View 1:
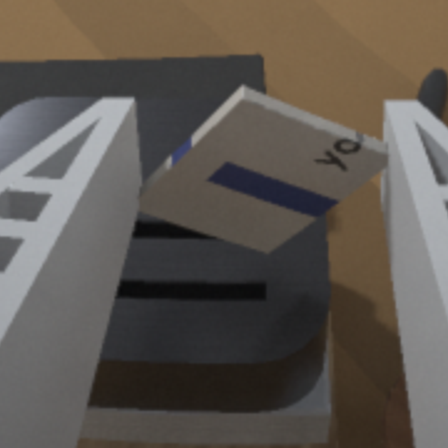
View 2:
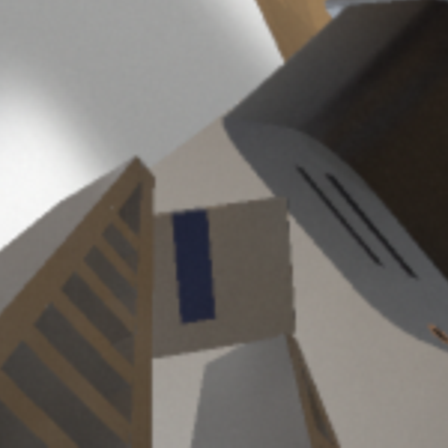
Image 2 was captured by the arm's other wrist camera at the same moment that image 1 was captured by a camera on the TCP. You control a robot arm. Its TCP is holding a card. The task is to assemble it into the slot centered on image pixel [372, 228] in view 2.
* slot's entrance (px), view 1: (188, 290)
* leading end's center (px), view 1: (200, 226)
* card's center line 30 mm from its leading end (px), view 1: (314, 131)
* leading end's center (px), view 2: (290, 265)
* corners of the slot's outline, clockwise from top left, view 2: (324, 174), (333, 176), (418, 278), (409, 275)
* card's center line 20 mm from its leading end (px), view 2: (171, 284)
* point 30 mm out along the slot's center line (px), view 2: (238, 354)
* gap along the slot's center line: 13.3 mm
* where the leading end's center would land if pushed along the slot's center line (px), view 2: (346, 210)
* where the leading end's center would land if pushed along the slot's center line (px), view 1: (208, 262)

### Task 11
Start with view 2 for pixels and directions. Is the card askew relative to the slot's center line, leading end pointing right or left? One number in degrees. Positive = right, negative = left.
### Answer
31

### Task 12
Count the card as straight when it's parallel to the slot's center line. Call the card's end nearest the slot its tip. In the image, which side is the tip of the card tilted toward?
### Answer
Right

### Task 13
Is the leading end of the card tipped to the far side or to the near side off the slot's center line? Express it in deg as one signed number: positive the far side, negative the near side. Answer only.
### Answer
15

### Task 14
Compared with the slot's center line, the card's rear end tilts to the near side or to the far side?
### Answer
near side

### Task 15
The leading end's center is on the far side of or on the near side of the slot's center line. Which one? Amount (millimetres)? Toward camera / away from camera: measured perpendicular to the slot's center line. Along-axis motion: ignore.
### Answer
far side, 3.3 mm

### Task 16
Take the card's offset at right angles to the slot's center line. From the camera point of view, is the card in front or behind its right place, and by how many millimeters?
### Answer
Behind, 3.3 mm

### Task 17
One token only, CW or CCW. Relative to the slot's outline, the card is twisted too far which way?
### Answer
CW

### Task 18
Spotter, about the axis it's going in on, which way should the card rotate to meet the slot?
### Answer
Counterclockwise
